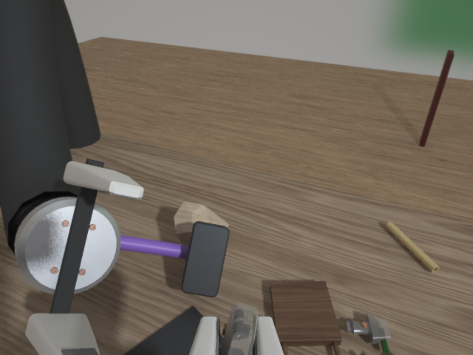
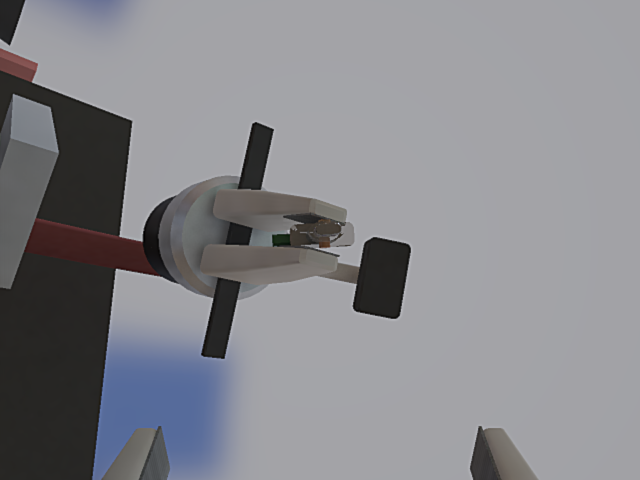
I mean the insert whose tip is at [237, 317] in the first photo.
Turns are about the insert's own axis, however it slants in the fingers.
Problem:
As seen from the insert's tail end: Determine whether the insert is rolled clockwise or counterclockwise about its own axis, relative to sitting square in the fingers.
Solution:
Clockwise
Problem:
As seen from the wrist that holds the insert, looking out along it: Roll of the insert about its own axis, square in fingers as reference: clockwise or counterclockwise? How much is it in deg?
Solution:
15° clockwise
